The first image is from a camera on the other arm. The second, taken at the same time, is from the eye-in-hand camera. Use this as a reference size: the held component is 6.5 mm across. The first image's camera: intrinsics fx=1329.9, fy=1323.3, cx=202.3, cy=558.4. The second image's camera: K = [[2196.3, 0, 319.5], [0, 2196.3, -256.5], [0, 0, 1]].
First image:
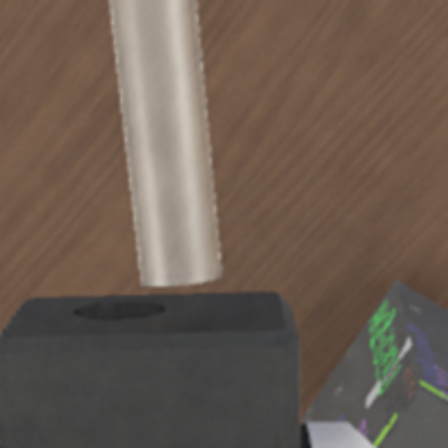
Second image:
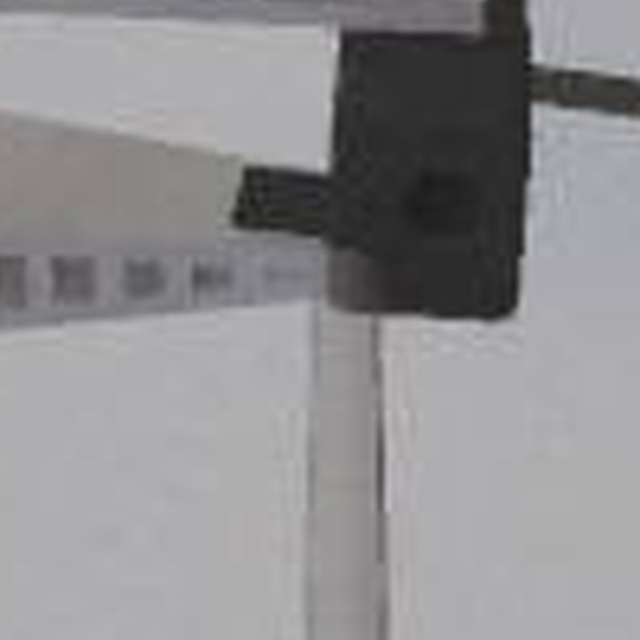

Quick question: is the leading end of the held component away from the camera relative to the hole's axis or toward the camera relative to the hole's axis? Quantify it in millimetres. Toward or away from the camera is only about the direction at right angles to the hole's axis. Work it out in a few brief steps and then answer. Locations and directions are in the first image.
The first image: tip at (181, 279), hole at (120, 310)
The second image: tip at (345, 277), hole at (442, 205)
Let g be the gap along the axis, d the offset away from the first image's camera, and s the offset to the right in the first image
s ≈ 5.3 mm
In the first image it looks 2.2 mm out along the axis: 0.98 g + 0.2 d = 2.2
In the second image it looks -8.9 mm across the axis (right is positive): 1.0 d + 0.04 s = -8.9
Solving: g = 4.1 mm, d = -9.1 mm
So: Toward, 9.1 mm
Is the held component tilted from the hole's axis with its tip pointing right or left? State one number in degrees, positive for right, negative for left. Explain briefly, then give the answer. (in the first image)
Tip at (181, 279)
10 mm back along its center line: (168, 150)
If it were straight, that would be at (177, 150)
The difference has a component of 8.8 px left
At about 12.94 px/mm, that's 8.8 / 12.94 = 0.7 mm
Its rear end leans asin(0.7 / 10) = 4° that way, so its tip points right
So: 4
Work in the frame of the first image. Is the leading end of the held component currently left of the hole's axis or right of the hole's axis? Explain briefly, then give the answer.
Tip at (181, 279), hole at (120, 310)
Gap along the axis ≈ 4.1 mm
Pushed straight in, it lands at (183, 330)
Its miss has a component of 62.5 px right
Scale that way ≈ 11.89 px/mm
Offset = 62.5 / 11.89 = 5.3 mm
So: Right
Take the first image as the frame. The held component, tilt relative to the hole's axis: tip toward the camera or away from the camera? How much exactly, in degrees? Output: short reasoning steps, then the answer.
Tip at (181, 279)
10 mm back along its center line: (168, 150)
If it were straight, that would be at (177, 150)
The difference has a component of 0.7 px away from the camera
At about 1.22 px/mm, that's 0.7 / 1.22 = 0.6 mm
Its rear end leans asin(0.6 / 10) = 3° that way, so its tip points toward the camera
So: Toward, 3°
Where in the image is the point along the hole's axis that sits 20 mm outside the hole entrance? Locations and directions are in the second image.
(438, 359)
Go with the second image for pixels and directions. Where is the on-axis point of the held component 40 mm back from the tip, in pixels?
(345, 608)
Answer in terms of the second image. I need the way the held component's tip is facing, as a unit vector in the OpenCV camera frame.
[0.01, -0.42, 0.91]
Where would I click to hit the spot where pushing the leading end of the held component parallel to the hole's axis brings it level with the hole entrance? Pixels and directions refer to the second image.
(348, 247)
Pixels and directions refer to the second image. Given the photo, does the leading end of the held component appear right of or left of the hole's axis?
Left
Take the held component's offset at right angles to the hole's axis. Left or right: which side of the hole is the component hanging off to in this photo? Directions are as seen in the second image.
left
